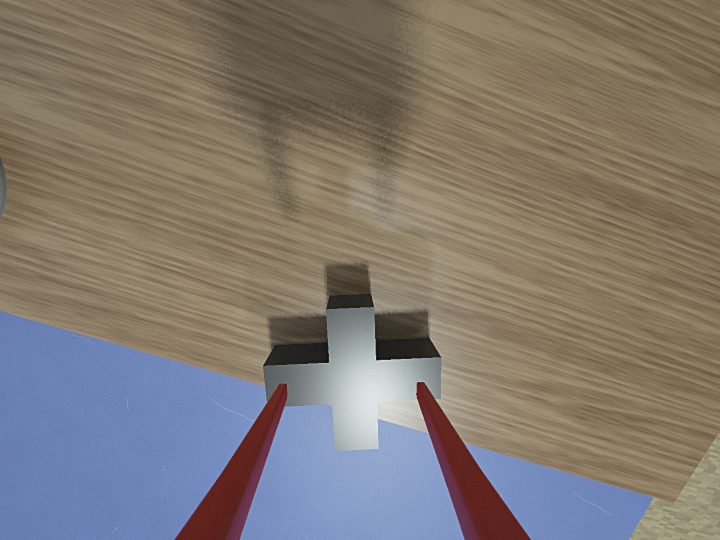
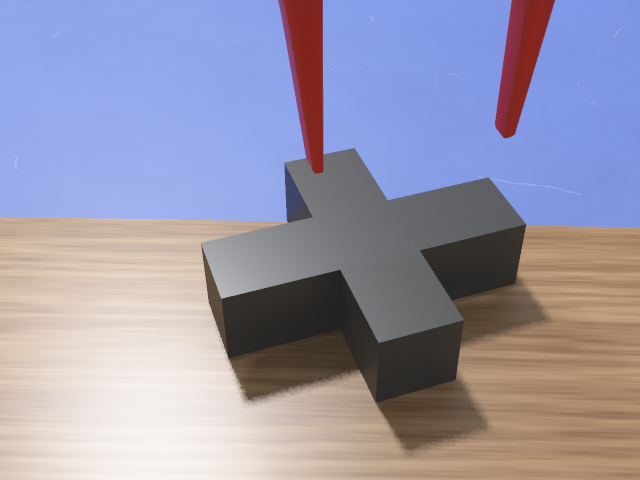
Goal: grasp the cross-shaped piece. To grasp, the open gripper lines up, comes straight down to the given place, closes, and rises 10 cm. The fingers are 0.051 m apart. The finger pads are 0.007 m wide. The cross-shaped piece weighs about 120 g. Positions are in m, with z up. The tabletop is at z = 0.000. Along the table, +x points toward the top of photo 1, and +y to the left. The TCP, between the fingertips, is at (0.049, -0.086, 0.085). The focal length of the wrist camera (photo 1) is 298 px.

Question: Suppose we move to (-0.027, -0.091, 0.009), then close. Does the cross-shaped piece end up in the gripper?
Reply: Yes

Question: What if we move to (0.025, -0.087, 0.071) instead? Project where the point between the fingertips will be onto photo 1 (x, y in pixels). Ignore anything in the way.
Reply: (352, 418)

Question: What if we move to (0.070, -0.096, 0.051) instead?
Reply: (372, 310)

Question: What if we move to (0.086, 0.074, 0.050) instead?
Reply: (10, 280)

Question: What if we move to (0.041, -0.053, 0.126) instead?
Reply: (223, 512)

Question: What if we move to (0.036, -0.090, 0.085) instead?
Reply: (361, 419)
